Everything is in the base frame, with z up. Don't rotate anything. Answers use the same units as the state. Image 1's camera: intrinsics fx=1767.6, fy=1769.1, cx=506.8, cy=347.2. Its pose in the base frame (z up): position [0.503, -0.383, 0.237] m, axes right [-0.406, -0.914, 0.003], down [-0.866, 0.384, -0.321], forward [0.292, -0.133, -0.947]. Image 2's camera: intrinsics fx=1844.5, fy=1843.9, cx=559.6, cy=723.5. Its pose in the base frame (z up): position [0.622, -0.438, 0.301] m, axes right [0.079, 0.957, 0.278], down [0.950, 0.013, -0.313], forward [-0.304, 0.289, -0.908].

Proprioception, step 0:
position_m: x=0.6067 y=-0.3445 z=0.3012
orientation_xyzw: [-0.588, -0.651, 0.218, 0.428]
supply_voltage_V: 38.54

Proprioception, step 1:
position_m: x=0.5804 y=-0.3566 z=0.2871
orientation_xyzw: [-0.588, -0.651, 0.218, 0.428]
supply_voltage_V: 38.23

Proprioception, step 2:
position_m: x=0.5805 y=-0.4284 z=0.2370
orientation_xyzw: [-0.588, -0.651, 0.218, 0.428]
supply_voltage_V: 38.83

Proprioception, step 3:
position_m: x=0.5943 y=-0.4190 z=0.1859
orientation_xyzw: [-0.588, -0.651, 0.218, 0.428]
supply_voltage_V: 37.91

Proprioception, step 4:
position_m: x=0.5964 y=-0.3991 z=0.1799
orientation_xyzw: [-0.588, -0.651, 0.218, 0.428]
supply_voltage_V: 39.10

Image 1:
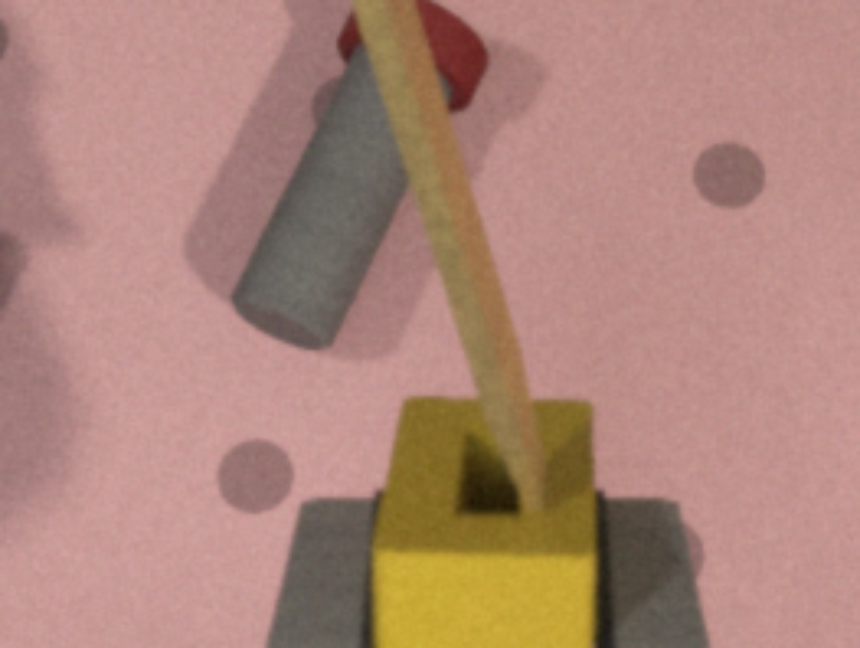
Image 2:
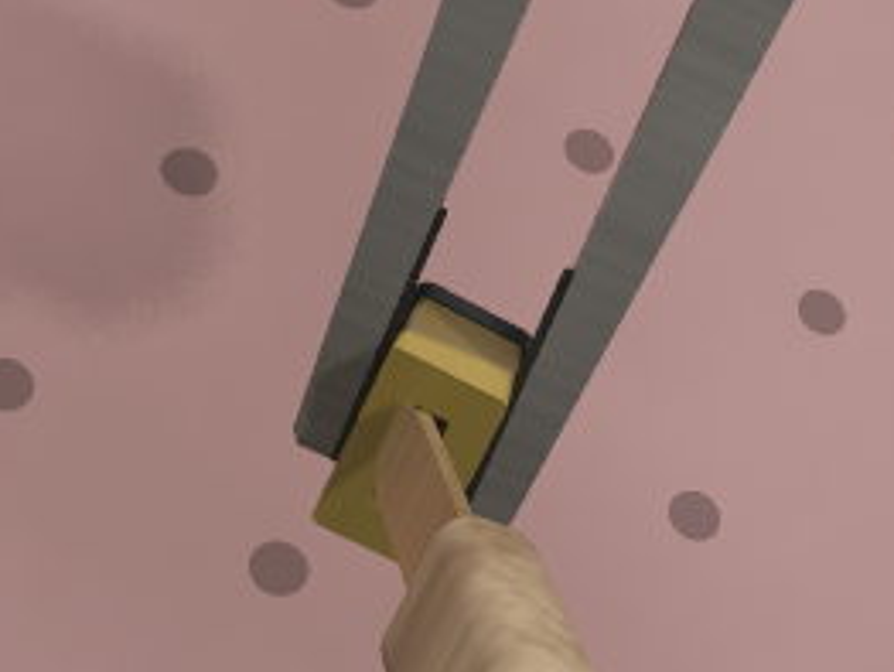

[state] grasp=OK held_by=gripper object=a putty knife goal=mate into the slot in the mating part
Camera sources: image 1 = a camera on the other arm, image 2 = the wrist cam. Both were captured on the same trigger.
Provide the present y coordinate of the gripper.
-0.3991 m

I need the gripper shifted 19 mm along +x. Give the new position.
x=0.6154 y=-0.3991 z=0.1799

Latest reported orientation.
[-0.588, -0.651, 0.218, 0.428]
